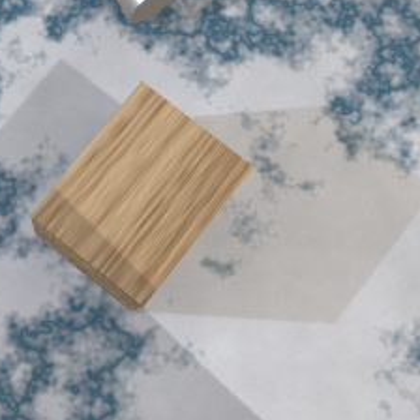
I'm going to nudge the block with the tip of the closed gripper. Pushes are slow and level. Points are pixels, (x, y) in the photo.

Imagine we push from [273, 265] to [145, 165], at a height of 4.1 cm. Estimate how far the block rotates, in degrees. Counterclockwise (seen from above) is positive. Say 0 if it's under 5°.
38
